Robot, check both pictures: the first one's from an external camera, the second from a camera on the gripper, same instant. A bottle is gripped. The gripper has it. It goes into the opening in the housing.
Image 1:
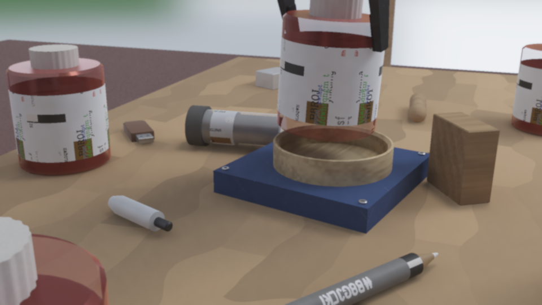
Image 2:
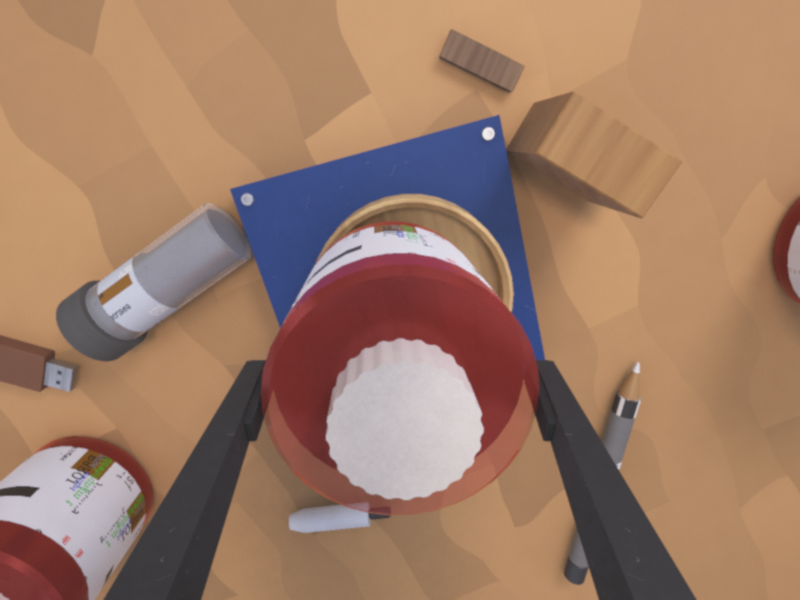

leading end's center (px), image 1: [325, 126]
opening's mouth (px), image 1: [333, 140]
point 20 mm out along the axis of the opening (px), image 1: [334, 110]
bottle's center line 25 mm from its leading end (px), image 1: [328, 89]
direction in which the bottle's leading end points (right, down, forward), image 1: [-0.05, 0.94, 0.34]
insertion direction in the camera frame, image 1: [-0.01, 0.95, 0.33]
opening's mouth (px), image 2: [411, 301]
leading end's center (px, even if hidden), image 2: [392, 308]
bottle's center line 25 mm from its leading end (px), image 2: [395, 332]
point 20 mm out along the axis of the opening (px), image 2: [412, 320]
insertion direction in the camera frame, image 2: [0.00, -0.31, 0.95]
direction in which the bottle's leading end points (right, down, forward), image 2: [-0.04, -0.29, 0.96]
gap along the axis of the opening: 7.8 mm
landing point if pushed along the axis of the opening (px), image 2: [392, 301]
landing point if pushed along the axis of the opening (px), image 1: [324, 138]
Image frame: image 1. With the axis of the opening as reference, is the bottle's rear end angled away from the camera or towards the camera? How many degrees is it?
0.8° towards
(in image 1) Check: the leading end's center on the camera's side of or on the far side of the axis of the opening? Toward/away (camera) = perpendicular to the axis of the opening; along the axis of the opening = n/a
far side
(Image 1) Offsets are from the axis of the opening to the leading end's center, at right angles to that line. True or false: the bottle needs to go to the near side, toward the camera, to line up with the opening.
True
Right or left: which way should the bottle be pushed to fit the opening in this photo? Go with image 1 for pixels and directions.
It should be pushed to the right.
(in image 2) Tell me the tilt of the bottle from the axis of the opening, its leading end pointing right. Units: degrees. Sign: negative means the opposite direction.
-2.6
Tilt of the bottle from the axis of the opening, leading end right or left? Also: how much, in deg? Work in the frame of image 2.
2.6° left
